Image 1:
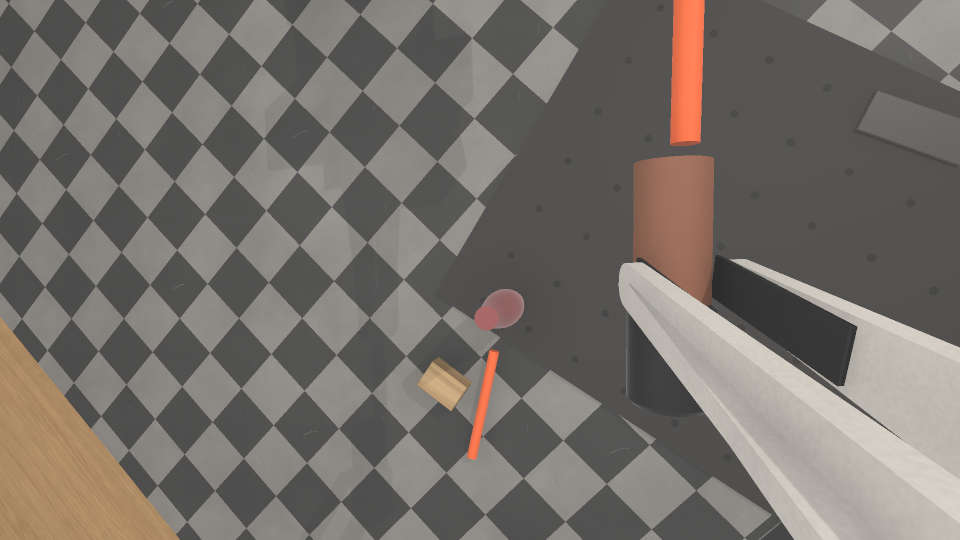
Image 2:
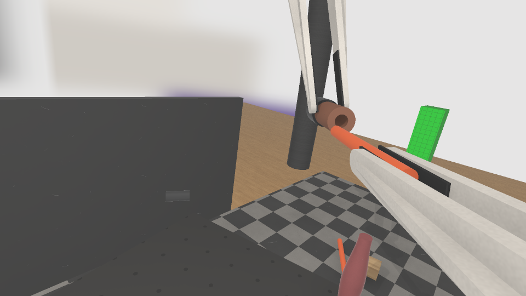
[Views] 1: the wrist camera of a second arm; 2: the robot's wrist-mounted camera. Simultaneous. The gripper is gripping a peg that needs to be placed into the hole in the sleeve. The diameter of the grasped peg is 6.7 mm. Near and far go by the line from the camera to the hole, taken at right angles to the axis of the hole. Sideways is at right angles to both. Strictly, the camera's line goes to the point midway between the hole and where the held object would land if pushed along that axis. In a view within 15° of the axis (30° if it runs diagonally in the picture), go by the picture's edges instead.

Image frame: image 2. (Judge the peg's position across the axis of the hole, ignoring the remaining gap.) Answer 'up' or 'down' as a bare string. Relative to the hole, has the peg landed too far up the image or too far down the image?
down
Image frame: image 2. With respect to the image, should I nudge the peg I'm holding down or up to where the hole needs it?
up
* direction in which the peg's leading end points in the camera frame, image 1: [0.01, 1.00, 0.08]
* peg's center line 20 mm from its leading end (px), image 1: (687, 57)
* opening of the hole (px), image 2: (341, 121)
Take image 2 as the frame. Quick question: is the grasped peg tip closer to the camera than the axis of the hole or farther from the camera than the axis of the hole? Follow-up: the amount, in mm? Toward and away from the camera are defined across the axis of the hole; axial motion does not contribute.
1.4 mm closer
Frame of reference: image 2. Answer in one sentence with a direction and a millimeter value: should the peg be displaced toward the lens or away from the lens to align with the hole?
It should be displaced 1.4 mm away from the lens.
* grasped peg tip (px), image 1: (685, 143)
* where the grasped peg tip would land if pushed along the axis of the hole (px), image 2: (333, 129)
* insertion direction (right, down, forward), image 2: [-0.04, -0.26, 0.96]
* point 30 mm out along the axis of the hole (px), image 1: (674, 27)
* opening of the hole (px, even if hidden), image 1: (672, 161)
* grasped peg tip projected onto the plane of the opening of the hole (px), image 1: (684, 164)
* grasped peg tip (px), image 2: (336, 131)
